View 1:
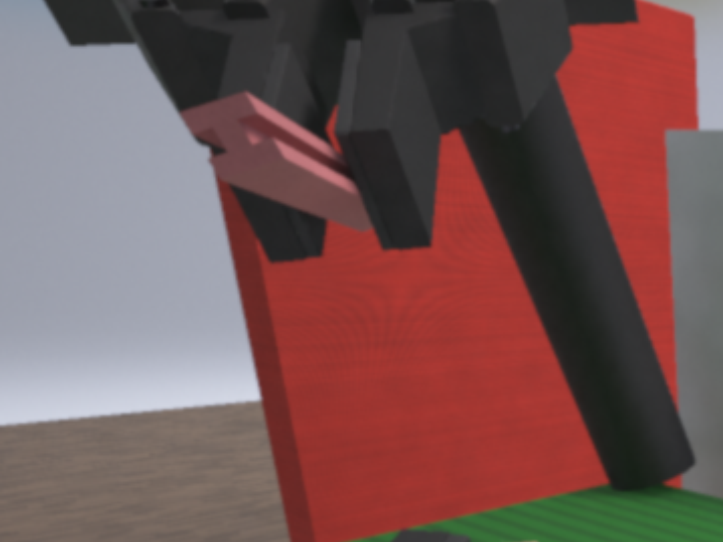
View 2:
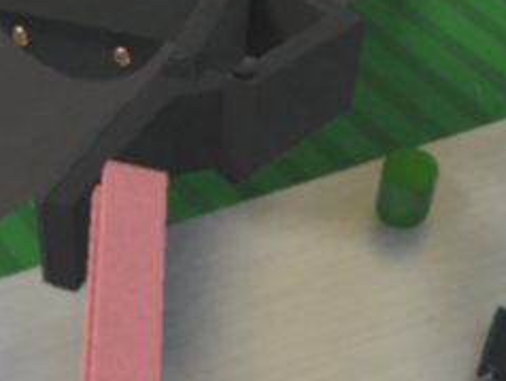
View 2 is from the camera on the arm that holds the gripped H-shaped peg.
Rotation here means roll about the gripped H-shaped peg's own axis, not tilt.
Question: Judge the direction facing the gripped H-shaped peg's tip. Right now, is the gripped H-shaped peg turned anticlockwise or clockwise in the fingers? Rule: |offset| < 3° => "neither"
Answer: Anticlockwise
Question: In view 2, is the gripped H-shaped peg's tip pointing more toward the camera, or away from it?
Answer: Away
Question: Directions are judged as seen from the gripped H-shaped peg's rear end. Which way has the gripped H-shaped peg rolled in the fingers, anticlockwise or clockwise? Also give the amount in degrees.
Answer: Clockwise, 14.0°
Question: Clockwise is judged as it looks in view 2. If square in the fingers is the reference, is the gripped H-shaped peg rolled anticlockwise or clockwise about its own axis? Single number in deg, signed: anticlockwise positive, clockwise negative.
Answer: -14.0
